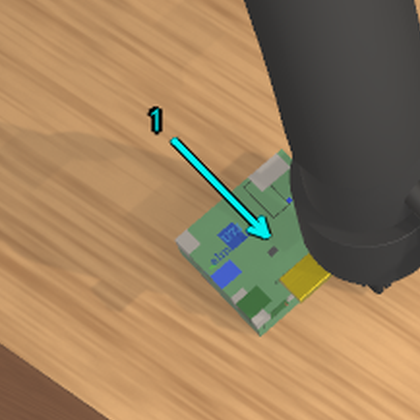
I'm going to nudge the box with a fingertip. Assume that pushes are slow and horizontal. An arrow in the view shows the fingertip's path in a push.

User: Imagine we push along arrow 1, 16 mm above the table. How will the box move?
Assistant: It slides along with almost no turn.
